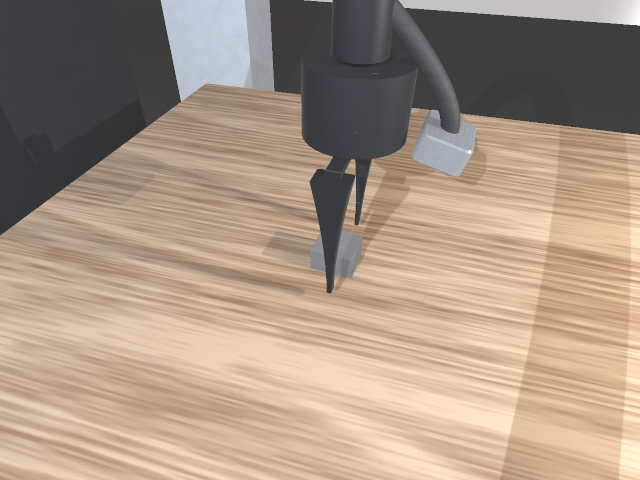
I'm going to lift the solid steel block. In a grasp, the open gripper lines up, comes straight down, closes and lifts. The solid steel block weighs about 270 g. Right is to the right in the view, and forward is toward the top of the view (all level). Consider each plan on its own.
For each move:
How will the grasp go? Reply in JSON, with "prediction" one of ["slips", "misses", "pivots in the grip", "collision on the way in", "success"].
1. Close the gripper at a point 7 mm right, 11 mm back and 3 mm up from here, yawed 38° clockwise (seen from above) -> {"prediction": "slips"}
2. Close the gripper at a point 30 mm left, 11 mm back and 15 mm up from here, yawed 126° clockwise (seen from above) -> {"prediction": "misses"}
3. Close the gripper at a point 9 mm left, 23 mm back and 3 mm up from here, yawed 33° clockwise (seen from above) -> {"prediction": "slips"}
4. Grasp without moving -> {"prediction": "success"}
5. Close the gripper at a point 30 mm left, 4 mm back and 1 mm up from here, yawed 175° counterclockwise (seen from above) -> {"prediction": "slips"}
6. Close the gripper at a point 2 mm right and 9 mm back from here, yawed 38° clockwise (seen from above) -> {"prediction": "slips"}
